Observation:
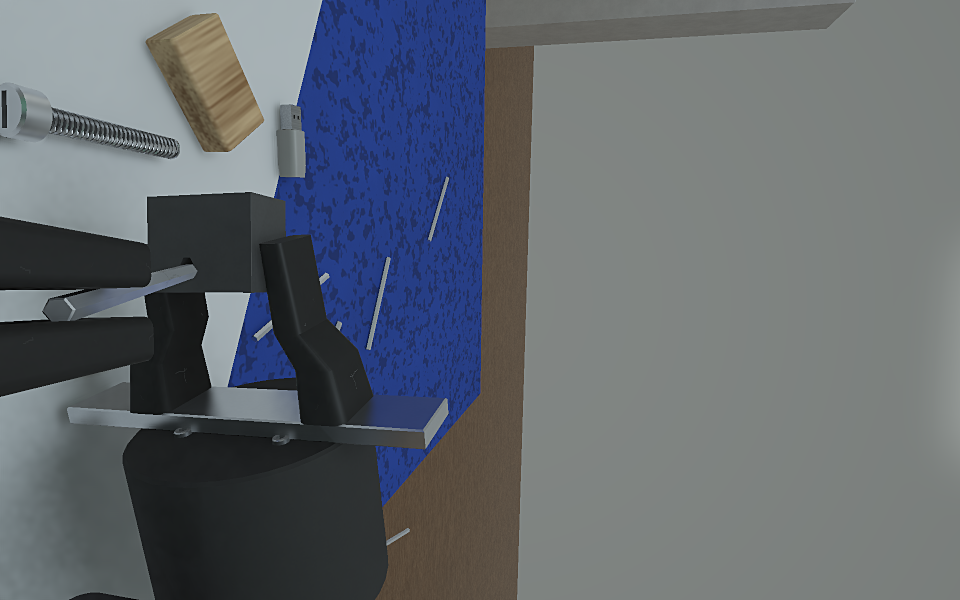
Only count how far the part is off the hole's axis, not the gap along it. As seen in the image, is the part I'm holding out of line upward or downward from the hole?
downward

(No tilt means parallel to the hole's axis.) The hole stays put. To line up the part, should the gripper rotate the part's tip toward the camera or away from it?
Rotate the tip 29° toward the camera.

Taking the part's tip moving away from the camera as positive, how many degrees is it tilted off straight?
29°

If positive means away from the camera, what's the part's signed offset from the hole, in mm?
-11.4 mm

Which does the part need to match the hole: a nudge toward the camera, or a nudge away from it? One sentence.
It needs a nudge away from the camera.

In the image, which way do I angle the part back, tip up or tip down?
Tip down

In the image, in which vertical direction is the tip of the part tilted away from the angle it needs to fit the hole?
Up

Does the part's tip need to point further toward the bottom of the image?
Yes
